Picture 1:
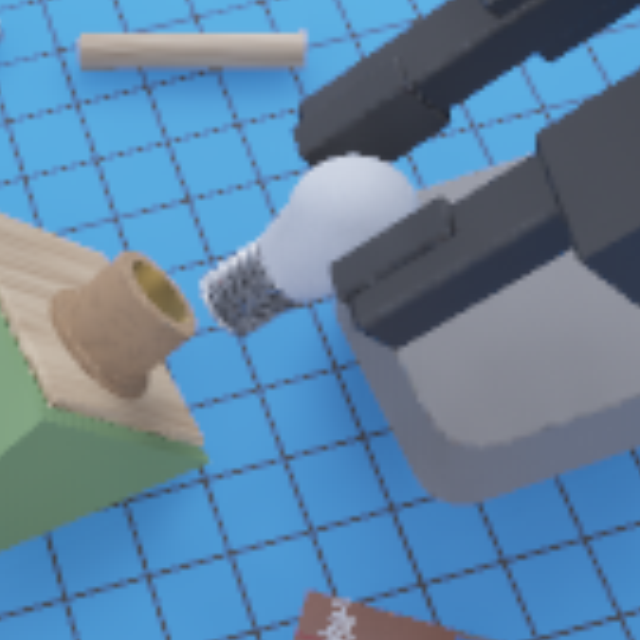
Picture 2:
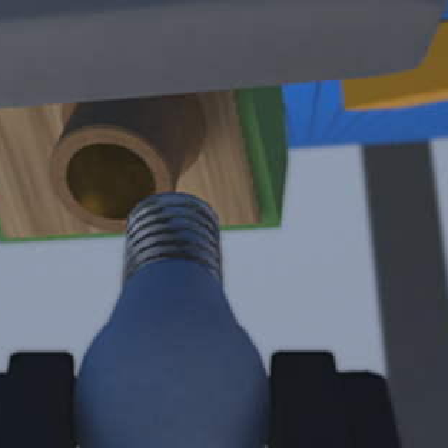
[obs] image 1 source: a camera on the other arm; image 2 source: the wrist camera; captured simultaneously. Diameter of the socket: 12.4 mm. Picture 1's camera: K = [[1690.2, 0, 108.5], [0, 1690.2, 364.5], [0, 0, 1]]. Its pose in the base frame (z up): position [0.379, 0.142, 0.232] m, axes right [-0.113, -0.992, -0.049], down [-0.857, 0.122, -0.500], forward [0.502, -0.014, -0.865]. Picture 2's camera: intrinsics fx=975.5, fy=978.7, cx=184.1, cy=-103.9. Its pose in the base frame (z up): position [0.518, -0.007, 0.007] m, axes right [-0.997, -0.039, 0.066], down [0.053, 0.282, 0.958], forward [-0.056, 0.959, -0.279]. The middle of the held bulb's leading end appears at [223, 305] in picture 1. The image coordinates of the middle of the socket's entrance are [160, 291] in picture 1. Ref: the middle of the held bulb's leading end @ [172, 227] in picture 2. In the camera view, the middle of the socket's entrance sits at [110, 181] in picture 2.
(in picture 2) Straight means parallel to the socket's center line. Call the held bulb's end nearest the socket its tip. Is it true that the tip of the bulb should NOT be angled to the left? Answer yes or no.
yes
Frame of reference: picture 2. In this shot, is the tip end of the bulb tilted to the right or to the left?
It's tilted to the left.
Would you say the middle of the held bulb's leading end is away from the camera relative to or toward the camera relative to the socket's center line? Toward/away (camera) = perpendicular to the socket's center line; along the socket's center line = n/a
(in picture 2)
Toward
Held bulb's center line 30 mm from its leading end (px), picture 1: [382, 205]
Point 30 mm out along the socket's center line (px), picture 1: [302, 170]
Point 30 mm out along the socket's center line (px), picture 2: [41, 361]
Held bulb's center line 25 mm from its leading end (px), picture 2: [172, 404]
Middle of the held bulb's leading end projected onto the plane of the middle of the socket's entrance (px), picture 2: [184, 183]
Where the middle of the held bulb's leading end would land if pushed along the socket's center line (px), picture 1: [183, 339]
